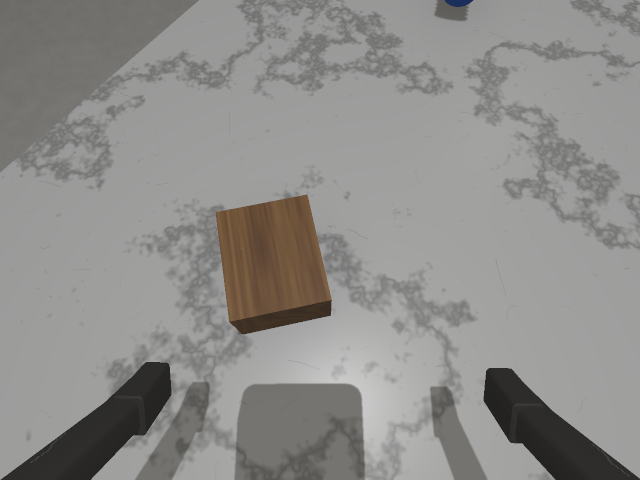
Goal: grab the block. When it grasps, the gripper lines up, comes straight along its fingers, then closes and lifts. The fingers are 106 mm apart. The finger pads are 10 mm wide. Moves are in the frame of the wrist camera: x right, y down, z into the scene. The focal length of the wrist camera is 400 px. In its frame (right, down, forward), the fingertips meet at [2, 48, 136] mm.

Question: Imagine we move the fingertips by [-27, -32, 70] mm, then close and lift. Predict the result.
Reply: It's held firmly, and lifts cleanly.
